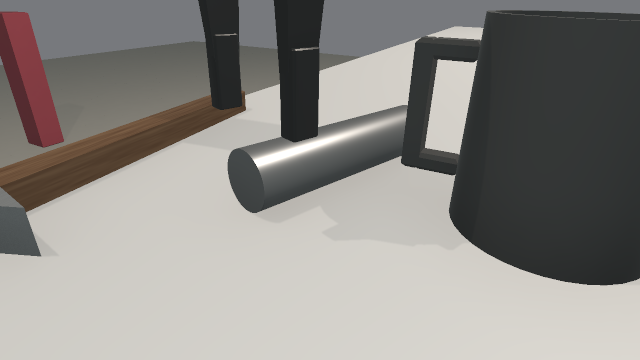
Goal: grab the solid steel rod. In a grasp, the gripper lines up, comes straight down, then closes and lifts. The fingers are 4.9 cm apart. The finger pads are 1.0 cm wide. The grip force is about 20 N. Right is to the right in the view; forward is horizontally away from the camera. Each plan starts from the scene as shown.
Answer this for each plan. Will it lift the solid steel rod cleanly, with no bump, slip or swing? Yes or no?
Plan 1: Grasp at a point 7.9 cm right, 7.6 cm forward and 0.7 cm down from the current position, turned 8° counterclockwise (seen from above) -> No
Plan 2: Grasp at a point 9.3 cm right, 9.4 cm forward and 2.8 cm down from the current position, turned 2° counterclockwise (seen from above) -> No
